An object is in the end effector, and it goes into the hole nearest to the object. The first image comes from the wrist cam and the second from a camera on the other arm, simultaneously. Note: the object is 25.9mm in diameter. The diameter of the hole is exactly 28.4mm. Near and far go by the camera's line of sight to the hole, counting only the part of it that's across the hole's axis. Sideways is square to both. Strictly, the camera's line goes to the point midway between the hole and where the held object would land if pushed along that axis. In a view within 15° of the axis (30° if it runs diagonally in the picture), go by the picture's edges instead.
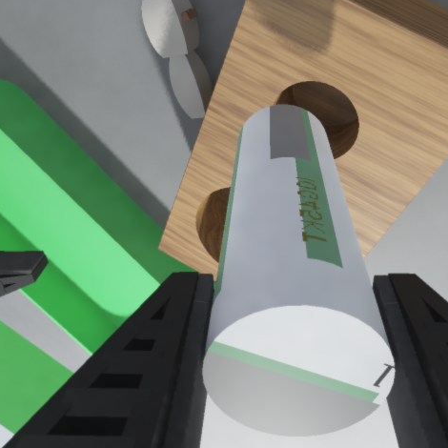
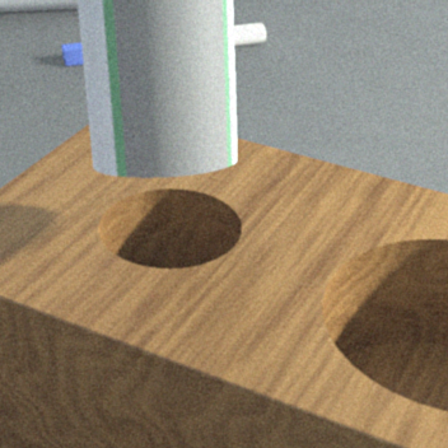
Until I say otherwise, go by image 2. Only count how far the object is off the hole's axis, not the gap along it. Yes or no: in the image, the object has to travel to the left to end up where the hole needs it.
No

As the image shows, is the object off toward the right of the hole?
No

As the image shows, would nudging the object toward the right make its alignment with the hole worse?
No

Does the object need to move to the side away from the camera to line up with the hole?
Yes

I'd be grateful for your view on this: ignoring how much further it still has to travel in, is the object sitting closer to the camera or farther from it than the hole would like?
closer

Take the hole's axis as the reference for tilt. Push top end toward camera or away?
toward

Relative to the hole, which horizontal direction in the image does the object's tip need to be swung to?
Left
